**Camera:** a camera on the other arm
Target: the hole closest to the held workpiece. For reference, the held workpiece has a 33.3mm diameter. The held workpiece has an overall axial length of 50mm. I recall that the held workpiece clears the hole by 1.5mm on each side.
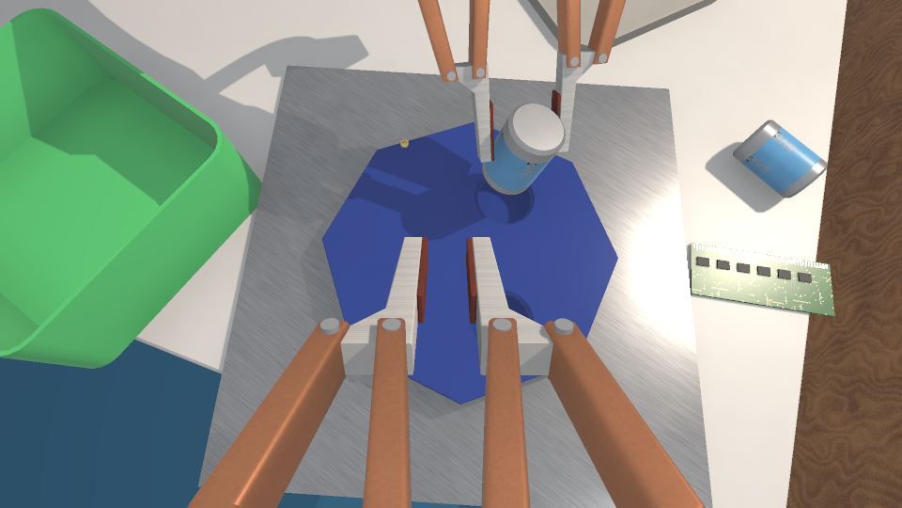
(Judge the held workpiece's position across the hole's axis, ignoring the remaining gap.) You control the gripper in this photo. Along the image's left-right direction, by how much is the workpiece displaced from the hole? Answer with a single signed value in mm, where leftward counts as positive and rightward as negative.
+3 mm
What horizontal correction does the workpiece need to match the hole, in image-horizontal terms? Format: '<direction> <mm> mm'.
right 3 mm
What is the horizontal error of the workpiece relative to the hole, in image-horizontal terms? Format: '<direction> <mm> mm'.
left 3 mm
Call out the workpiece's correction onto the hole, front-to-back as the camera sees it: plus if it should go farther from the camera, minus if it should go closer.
-7 mm
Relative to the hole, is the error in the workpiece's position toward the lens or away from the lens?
Away from the lens
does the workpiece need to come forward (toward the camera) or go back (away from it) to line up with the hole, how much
forward, 7 mm
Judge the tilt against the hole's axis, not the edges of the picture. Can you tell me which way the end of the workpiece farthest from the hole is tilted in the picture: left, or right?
Right
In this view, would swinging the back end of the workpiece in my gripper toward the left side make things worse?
No
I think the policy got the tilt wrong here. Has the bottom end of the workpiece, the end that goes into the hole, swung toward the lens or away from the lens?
toward
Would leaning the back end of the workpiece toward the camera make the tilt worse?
No
